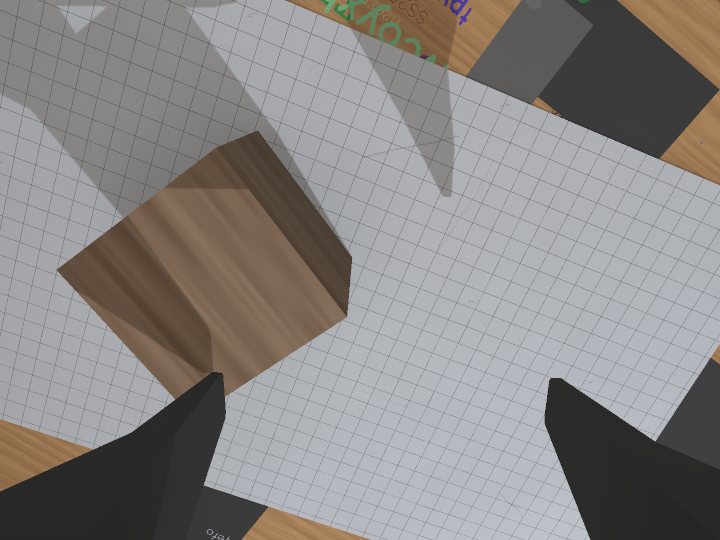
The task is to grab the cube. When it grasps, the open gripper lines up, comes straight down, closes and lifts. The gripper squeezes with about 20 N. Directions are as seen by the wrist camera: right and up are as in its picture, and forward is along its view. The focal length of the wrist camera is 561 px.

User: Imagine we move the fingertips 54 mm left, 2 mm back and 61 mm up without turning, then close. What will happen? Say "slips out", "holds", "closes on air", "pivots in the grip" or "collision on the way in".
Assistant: slips out

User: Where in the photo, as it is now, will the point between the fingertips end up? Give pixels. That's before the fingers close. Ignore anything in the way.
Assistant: [201, 188]

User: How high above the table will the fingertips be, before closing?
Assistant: 56 mm
